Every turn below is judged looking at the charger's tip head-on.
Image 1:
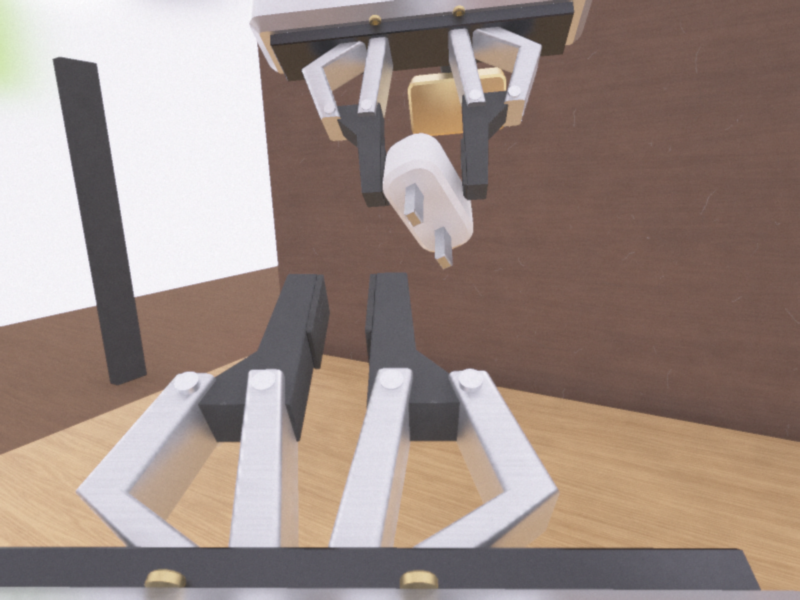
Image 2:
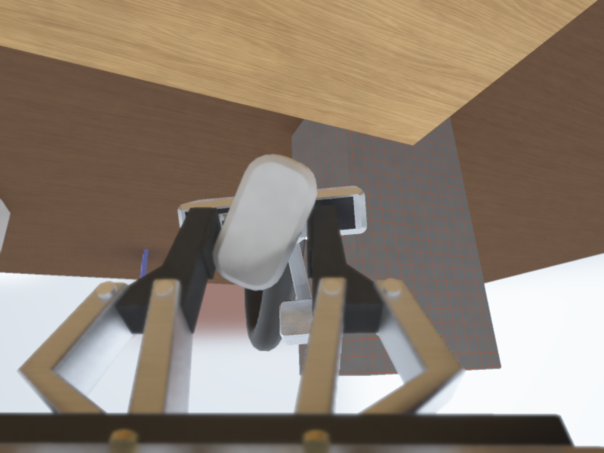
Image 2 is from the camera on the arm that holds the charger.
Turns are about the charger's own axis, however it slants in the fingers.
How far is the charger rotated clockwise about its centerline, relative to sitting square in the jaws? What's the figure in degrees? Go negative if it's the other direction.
-25.0
